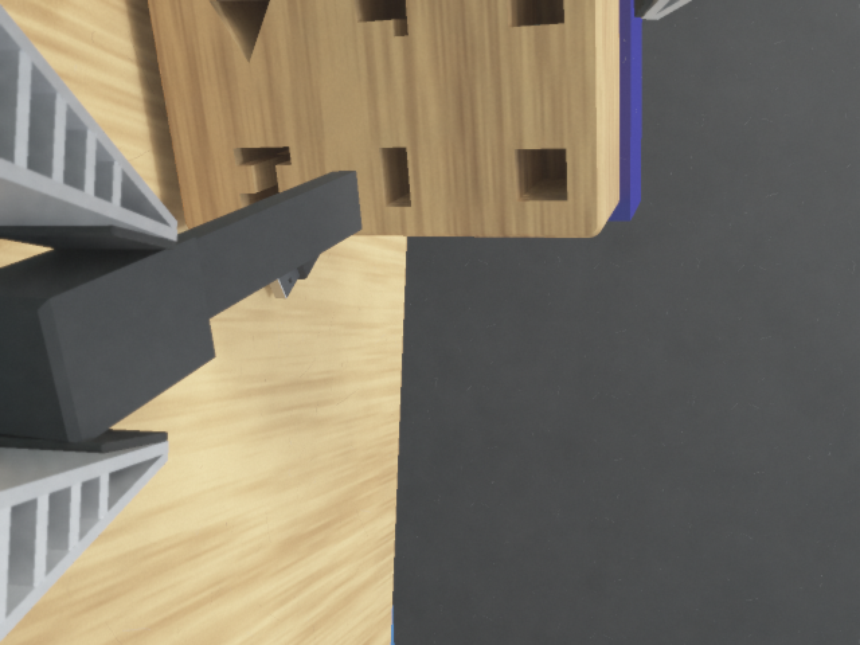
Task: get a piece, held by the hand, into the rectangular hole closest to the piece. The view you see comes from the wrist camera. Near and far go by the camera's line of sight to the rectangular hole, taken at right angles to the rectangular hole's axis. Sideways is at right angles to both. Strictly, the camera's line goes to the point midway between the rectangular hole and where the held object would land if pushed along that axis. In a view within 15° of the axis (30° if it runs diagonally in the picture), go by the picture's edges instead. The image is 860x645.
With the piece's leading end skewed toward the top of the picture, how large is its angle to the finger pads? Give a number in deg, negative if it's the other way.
22

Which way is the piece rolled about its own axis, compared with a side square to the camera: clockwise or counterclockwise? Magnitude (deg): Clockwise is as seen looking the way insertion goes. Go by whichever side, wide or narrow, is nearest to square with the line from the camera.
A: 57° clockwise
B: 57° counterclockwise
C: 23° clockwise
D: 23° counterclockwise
C
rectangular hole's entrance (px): (395, 177)
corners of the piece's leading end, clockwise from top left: (333, 171), (356, 170), (362, 229), (339, 229)
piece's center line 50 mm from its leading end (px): (217, 264)
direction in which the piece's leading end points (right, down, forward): [0.32, -0.33, 0.89]
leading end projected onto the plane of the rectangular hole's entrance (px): (394, 177)
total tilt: 0°
